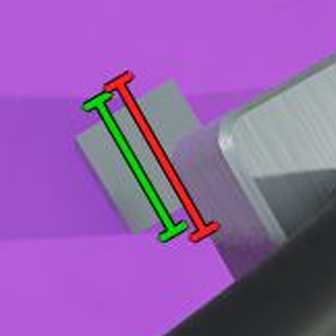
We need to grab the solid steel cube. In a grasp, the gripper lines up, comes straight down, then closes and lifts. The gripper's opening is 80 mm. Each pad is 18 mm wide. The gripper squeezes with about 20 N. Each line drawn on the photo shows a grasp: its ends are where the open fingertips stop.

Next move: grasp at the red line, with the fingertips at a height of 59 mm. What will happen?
The fingers miss it, and close on air.
